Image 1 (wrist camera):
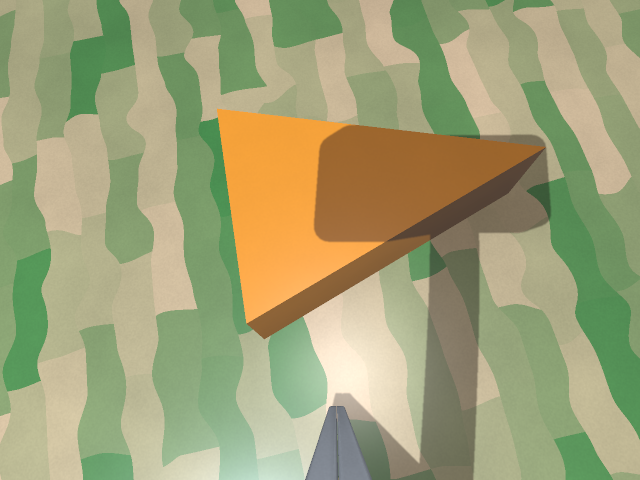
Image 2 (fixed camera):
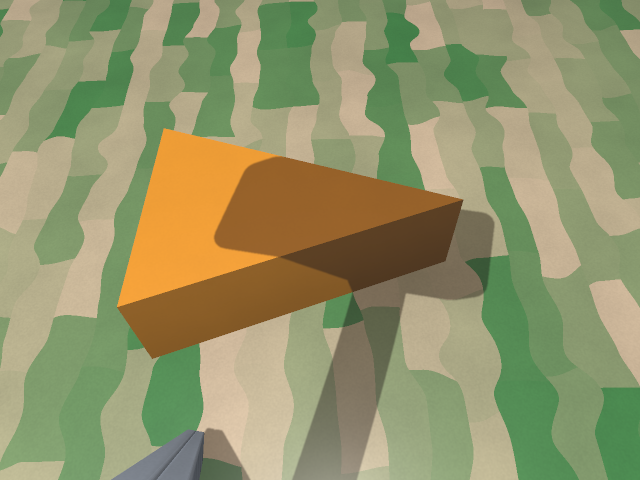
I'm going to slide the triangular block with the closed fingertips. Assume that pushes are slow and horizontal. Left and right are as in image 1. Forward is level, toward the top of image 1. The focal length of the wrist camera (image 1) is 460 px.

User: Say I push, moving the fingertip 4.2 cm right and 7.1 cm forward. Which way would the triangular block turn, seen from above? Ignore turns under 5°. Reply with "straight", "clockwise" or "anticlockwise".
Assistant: anticlockwise
